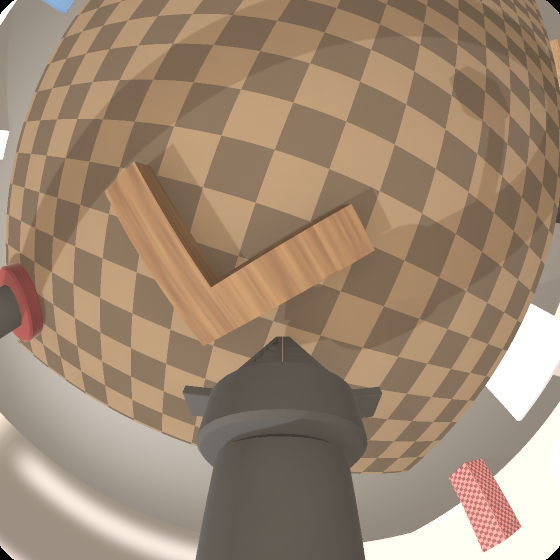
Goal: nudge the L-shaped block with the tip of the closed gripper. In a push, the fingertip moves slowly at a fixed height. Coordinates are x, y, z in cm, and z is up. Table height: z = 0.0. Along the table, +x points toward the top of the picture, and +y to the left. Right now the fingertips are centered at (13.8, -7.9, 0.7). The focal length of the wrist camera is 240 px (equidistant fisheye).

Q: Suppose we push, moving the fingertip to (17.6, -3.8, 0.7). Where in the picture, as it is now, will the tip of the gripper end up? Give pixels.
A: (218, 291)

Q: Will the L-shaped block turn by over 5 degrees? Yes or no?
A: Yes

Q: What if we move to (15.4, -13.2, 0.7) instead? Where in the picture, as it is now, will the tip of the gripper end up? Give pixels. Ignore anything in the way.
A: (362, 324)

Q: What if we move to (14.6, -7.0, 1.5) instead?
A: (269, 341)

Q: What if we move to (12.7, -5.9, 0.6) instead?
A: (255, 357)

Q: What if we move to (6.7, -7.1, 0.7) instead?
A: (272, 415)
